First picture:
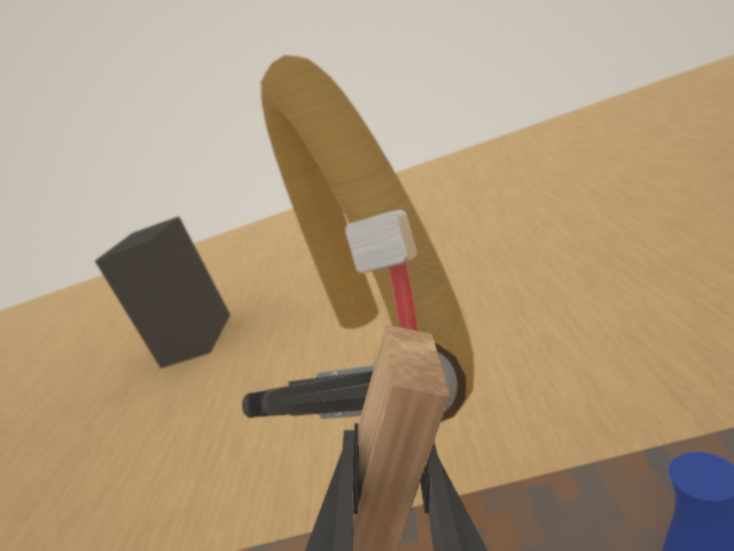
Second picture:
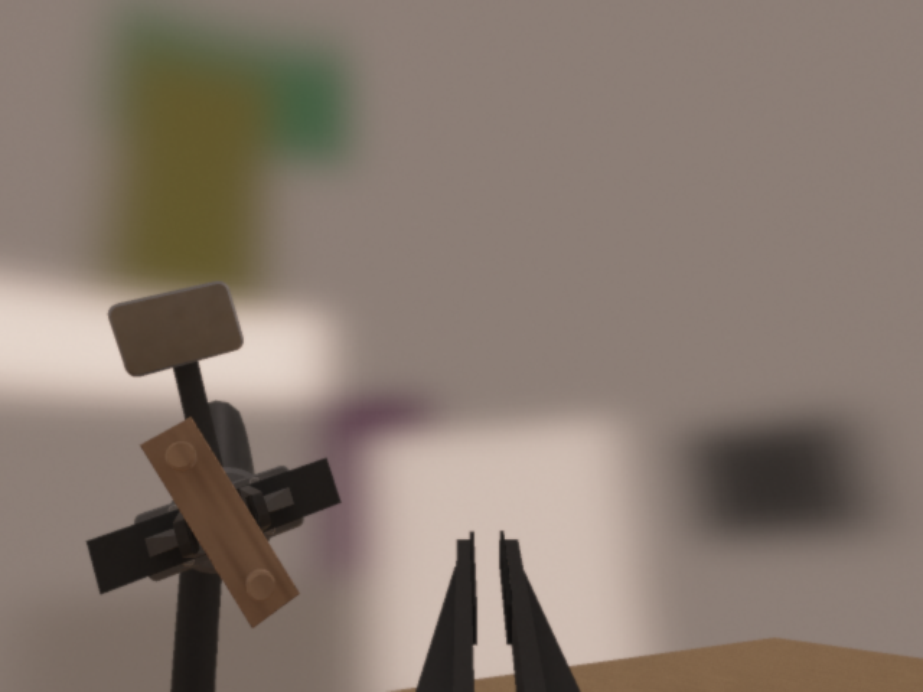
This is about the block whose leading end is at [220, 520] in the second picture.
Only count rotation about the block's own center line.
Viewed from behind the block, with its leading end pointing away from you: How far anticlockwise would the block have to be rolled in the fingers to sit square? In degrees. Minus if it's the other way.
14
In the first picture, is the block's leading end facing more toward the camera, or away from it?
Away
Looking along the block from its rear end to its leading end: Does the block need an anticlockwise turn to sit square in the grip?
Yes
